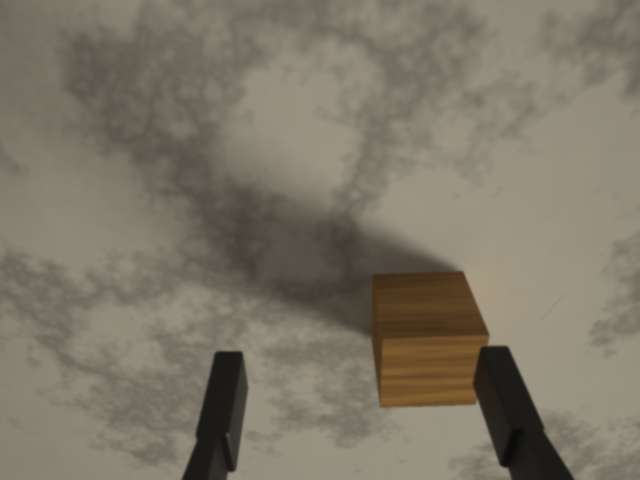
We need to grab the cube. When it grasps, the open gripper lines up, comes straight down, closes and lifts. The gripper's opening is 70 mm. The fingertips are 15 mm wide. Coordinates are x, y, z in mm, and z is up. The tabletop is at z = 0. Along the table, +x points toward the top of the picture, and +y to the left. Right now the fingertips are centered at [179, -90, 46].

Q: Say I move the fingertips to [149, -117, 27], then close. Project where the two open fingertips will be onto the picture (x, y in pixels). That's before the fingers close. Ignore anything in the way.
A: [331, 386] and [520, 383]

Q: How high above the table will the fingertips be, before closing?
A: 27 mm

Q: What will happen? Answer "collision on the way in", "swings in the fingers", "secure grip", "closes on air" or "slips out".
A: secure grip

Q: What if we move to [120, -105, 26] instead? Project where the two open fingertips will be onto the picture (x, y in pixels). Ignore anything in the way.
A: [301, 432] and [472, 429]

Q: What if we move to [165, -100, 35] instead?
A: [284, 372] and [490, 368]
